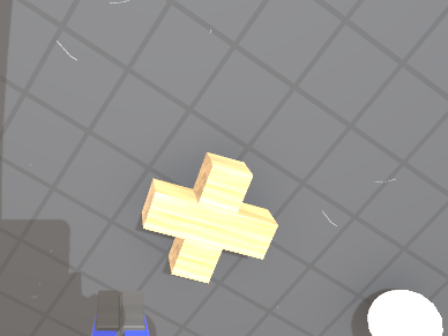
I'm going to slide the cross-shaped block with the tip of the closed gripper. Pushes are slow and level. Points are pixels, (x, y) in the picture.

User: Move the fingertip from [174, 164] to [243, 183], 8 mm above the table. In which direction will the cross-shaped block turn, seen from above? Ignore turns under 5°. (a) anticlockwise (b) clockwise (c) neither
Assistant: b
